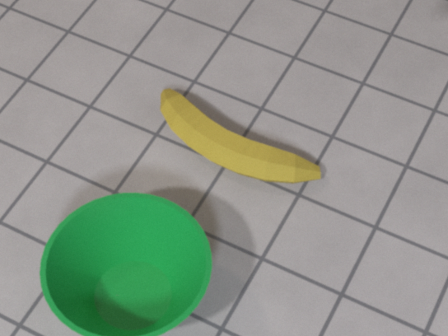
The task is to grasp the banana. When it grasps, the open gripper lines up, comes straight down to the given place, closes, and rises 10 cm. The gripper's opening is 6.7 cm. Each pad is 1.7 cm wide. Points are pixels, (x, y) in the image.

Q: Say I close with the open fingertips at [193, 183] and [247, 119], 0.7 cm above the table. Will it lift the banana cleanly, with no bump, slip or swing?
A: Yes.
